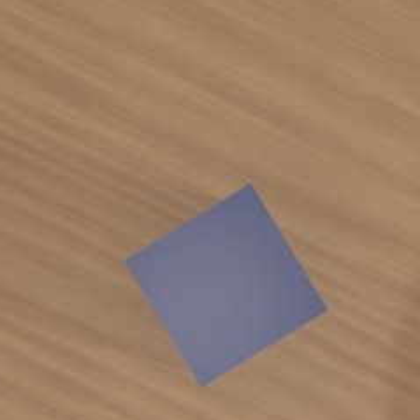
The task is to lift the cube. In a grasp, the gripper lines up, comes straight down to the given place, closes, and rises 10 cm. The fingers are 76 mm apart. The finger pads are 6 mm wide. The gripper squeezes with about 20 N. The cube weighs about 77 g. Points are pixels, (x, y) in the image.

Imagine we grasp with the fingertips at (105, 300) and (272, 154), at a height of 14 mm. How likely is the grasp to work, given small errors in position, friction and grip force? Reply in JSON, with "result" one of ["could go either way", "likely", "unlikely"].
{"result": "could go either way"}
